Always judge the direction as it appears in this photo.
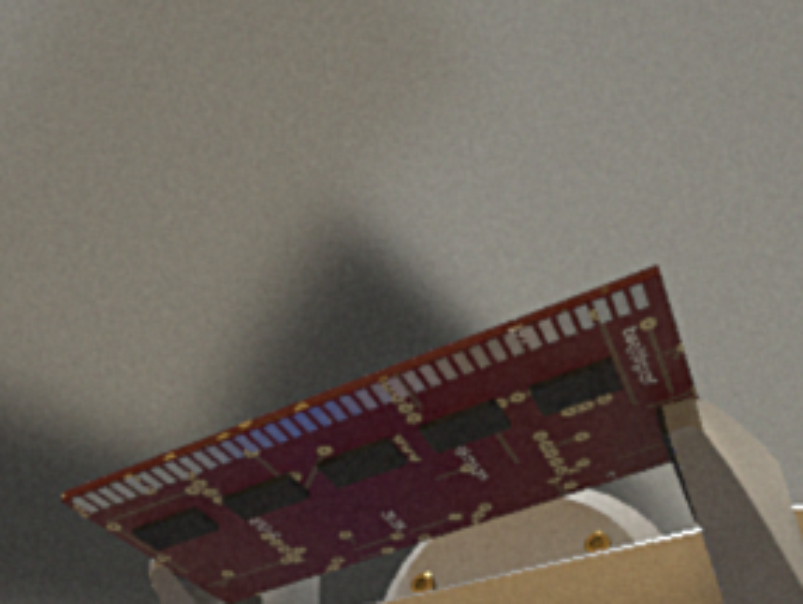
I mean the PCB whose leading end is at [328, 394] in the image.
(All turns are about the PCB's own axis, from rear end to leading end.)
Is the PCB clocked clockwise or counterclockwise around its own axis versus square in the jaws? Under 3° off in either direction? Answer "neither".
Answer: Counterclockwise

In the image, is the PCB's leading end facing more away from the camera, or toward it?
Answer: Toward
